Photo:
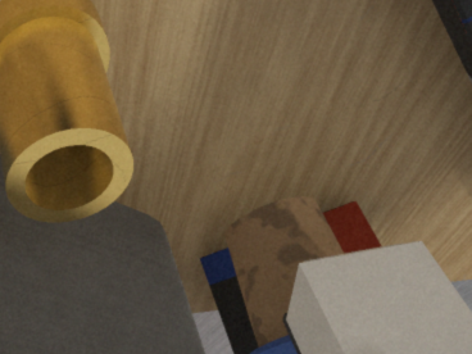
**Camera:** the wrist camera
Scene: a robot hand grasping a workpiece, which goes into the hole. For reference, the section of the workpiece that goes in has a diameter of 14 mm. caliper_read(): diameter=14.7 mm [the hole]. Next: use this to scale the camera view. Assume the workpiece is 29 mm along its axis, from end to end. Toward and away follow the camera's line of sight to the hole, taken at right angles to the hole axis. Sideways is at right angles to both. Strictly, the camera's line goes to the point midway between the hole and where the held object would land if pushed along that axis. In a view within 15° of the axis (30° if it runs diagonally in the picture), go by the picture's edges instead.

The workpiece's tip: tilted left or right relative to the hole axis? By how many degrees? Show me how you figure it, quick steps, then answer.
Tip at (269, 220)
10 mm back along its center line: (294, 282)
If it were straight, that would be at (294, 275)
The difference has a component of 0.4 px right
At about 8.27 px/mm, that's 0.4 / 8.27 = 0.0 mm
Its back end leans asin(0.0 / 10) = 0° that way
Answer: 0°
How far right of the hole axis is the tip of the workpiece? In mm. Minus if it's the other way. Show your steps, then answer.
Tip at (269, 220), hole at (68, 179)
Gap along the axis ≈ 15.8 mm
Pushed straight in, it lands at (235, 145)
Its miss has a component of 168.6 px right
Scale that way ≈ 6.64 px/mm
Offset = 168.6 / 6.64 = 25.4 mm
Answer: 25.4
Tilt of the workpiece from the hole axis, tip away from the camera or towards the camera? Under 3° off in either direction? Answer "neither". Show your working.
If it were straight, the workpiece would be seen about 56° from end-on
It's seen about 70° from end-on
Its back end leans 70 - 56 = 14° away from the camera, so its tip points towards the camera
Answer: Towards
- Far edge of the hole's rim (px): (82, 205)
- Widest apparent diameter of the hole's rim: 91 px
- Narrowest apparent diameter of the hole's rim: 62 px
